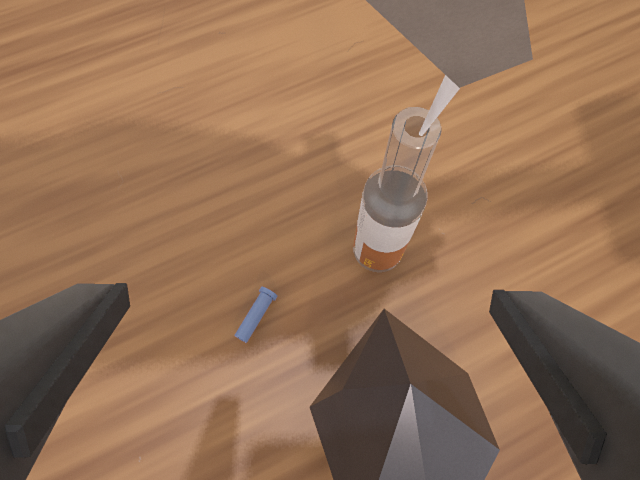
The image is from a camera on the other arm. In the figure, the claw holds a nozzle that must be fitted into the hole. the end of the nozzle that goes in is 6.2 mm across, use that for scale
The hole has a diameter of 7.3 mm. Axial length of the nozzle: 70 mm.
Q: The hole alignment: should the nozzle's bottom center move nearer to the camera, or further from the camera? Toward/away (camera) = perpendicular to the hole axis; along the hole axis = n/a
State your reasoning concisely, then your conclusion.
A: Bottom at (421, 134), hole at (417, 126)
Gap along the axis ≈ 3.1 mm
Pushed straight in, it lands at (418, 140)
Its miss has a component of 12.5 px nearer to the camera
Scale that way ≈ 3.01 px/mm
Offset = 12.5 / 3.01 = 4.2 mm
So: Further

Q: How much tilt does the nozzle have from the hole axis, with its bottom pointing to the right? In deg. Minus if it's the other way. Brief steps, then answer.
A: Bottom at (421, 134)
20 mm back along its center line: (449, 87)
If it were straight, that would be at (437, 86)
The difference has a component of 12.0 px to the right
At about 4.27 px/mm, that's 12.0 / 4.27 = 2.8 mm
Its top leans asin(2.8 / 20) = 8° that way, so its bottom points to the left
So: -8

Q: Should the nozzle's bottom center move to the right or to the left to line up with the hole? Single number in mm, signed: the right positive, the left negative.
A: -1.7

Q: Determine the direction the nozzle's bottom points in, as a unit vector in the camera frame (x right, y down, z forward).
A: [-0.15, 0.36, 0.92]

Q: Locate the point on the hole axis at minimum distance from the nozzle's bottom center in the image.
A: (419, 120)
